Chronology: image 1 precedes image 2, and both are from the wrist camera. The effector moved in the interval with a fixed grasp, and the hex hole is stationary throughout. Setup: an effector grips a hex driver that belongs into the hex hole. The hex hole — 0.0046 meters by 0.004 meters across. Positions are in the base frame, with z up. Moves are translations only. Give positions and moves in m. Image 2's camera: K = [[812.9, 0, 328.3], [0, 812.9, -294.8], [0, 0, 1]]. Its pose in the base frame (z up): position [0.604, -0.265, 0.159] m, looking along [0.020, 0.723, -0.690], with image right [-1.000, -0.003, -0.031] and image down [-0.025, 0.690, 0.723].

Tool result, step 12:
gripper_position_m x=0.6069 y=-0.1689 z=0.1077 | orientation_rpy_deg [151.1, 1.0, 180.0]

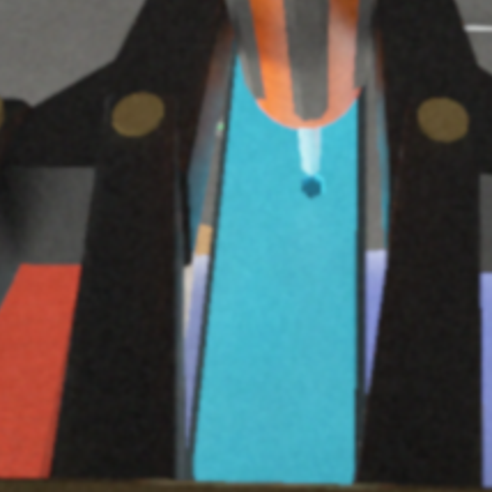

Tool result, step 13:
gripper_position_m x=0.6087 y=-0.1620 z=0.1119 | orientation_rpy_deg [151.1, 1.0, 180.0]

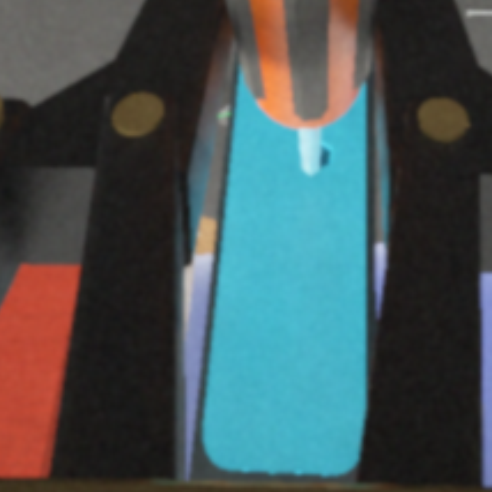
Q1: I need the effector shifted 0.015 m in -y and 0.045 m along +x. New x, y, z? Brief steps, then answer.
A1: Now at x=0.6087 y=-0.1620 z=0.1119
Move by x=0.0450 y=-0.0150 z=0.0000
x: 0.6087 + 0.0450 = 0.6537
y: -0.1620 - 0.0150 = -0.1770
z: 0.1119 + 0.0000 = 0.1119
So: x=0.6537 y=-0.1770 z=0.1119
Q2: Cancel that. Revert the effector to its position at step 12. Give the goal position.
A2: x=0.6069 y=-0.1689 z=0.1077
